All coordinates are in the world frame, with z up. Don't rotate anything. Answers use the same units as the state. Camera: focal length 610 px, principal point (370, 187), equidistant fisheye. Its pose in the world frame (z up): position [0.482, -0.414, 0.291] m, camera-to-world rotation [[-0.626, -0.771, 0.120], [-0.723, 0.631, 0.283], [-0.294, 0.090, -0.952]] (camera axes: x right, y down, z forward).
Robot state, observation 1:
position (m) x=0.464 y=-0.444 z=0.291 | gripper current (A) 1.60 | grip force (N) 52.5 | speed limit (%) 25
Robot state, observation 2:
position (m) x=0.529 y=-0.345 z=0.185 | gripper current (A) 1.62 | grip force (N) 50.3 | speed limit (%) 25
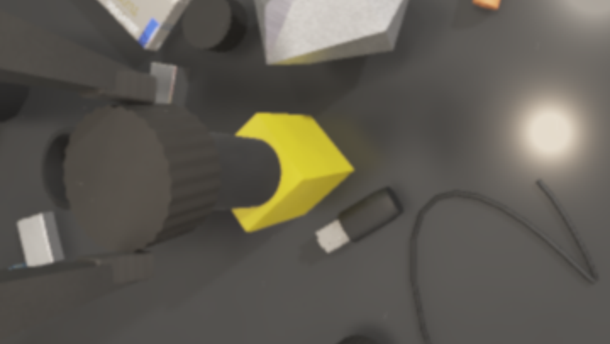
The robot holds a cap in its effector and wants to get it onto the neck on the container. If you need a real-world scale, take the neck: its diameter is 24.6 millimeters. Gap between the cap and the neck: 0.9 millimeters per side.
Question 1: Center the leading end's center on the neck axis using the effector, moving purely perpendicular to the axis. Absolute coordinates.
x=0.559 y=-0.310 z=0.182

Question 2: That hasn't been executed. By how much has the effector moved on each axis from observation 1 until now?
x=0.065 y=0.099 z=-0.106
